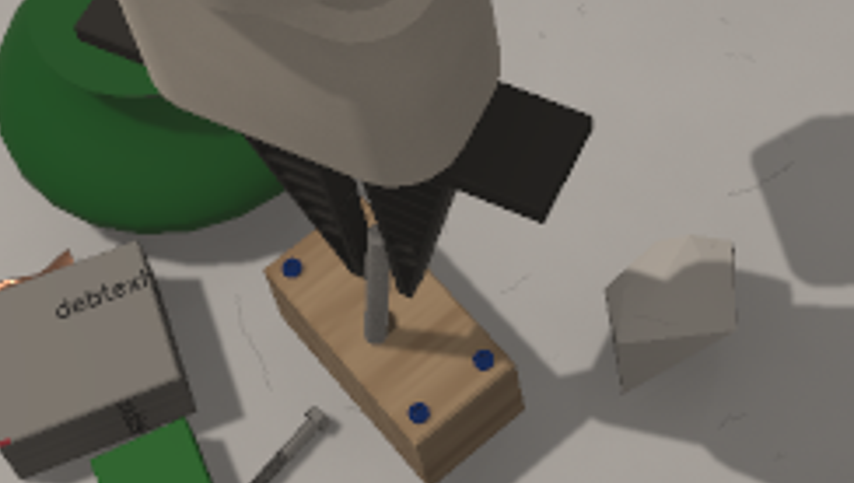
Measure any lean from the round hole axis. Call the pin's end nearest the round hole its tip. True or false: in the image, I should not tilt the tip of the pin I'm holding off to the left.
True
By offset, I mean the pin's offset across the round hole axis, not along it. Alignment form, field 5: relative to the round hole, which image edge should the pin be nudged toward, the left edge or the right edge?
Right edge
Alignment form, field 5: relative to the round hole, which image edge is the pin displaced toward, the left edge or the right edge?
Left edge
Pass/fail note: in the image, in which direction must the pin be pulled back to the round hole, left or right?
Right
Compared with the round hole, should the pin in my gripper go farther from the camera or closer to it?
It should go farther from the camera.
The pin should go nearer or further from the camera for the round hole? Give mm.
Further, 3 mm.
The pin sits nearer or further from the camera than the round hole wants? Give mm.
Nearer, 3 mm.
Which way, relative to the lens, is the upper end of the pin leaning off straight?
Toward the lens
